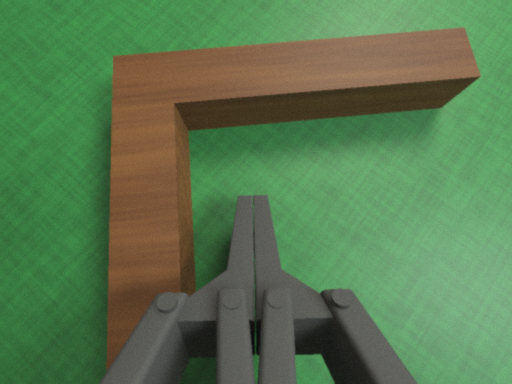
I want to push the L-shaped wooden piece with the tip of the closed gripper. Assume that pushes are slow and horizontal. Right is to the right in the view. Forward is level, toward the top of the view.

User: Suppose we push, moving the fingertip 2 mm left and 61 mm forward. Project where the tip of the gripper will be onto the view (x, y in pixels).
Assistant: [249, 75]

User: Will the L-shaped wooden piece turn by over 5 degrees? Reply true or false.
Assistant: false

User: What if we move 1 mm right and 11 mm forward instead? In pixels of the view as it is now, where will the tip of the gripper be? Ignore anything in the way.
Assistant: [256, 188]

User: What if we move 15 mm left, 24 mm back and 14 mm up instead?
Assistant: [206, 284]
